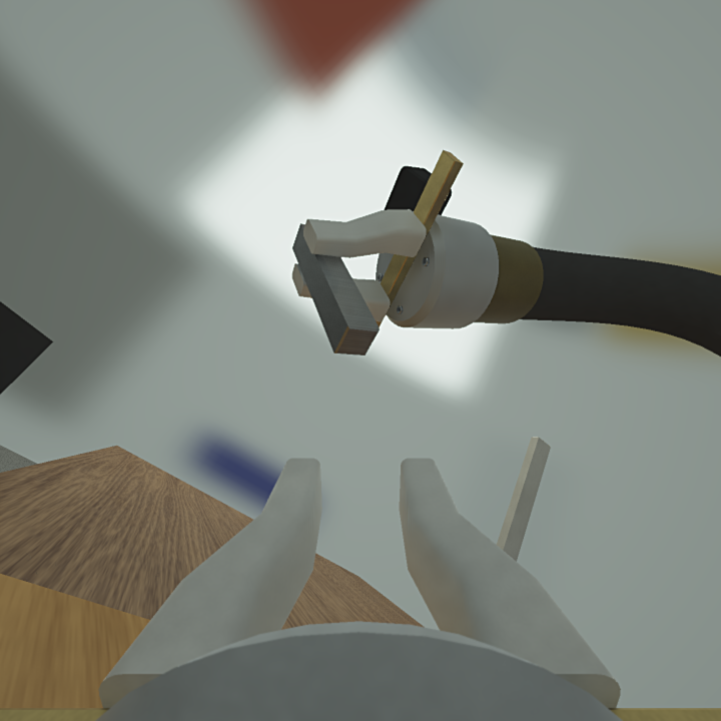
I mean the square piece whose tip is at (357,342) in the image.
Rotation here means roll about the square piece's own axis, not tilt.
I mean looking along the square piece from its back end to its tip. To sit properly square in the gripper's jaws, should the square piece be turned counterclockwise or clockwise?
clockwise

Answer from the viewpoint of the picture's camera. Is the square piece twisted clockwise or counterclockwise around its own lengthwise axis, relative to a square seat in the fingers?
clockwise

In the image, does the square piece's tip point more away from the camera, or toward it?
toward

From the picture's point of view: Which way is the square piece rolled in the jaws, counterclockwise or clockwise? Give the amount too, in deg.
5 deg clockwise
